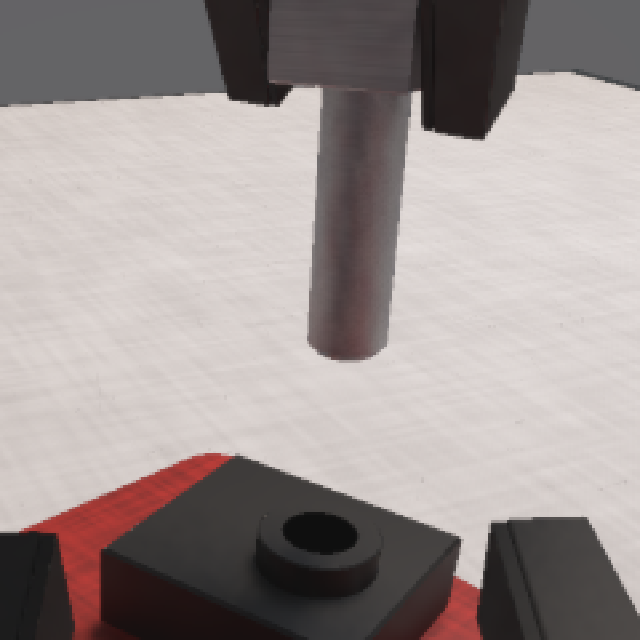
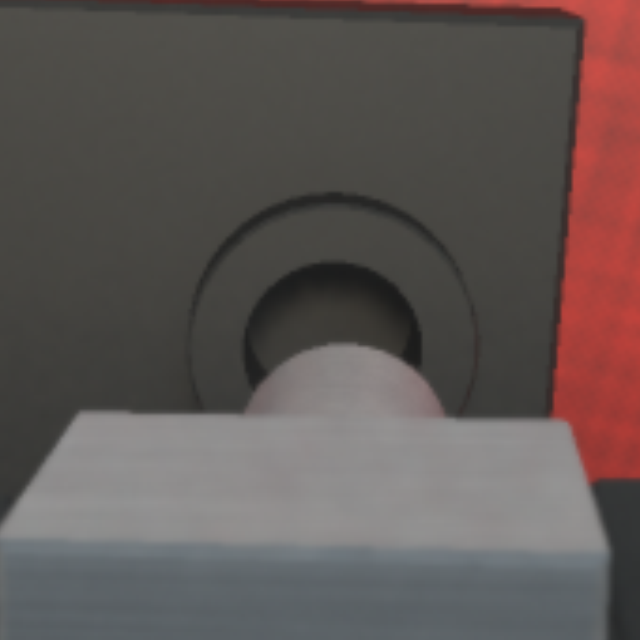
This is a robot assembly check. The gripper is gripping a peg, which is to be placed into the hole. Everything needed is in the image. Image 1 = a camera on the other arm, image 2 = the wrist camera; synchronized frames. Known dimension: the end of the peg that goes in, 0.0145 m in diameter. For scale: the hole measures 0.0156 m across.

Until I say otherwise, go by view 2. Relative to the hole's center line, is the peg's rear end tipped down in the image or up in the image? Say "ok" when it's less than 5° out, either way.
ok
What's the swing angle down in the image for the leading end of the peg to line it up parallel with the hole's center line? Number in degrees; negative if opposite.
-1
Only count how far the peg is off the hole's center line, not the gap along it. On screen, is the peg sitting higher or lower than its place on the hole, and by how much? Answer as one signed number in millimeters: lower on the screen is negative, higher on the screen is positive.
+1.4 mm
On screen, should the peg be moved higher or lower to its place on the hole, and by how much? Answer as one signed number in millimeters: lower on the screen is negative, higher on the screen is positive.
-1.4 mm
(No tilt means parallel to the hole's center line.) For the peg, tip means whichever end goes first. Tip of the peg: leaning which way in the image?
Right
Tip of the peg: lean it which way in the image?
Left
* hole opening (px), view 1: (320, 532)
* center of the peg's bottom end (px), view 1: (346, 350)
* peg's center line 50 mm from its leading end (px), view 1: (369, 53)
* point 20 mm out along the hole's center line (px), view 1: (331, 446)
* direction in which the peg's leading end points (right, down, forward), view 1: [0.00, 0.85, 0.52]
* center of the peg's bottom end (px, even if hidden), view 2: (344, 441)
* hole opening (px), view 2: (332, 350)
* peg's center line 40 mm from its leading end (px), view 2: (322, 609)
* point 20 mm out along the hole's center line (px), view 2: (337, 400)
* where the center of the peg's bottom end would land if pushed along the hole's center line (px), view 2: (332, 334)
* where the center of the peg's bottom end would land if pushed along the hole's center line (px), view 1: (323, 529)
